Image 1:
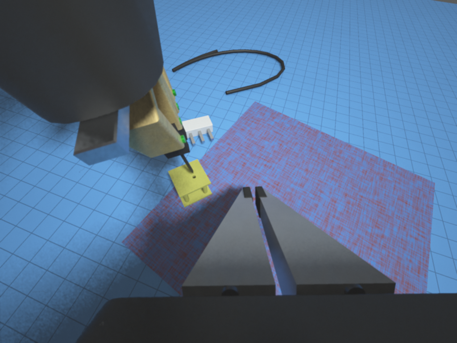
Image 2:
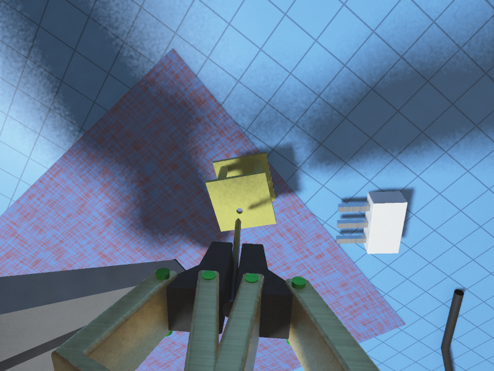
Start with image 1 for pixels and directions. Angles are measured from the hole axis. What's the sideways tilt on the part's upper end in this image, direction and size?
Left, 10°
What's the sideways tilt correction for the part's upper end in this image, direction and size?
Right, 10°
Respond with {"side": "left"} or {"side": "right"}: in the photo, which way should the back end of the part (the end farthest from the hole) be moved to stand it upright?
{"side": "right"}
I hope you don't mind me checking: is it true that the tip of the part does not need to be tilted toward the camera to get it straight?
Yes
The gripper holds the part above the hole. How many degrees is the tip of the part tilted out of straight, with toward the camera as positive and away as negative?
+4°
